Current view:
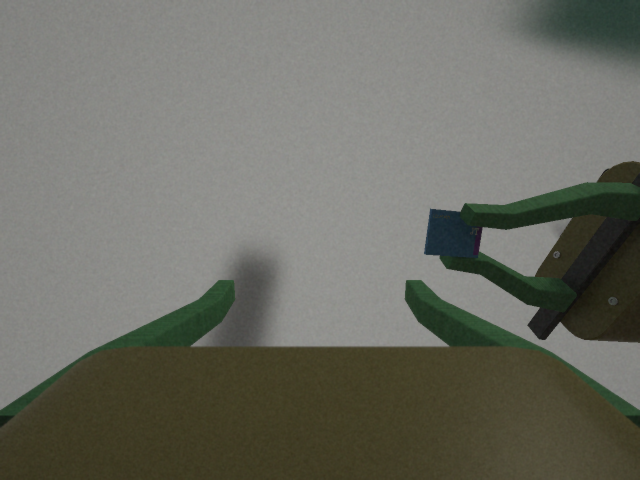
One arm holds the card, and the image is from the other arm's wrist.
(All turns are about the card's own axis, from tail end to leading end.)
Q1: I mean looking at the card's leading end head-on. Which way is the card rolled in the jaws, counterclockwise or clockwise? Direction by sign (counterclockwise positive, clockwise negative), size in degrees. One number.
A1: 25

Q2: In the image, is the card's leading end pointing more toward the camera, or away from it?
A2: Toward

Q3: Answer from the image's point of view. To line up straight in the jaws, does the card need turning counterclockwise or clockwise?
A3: Clockwise
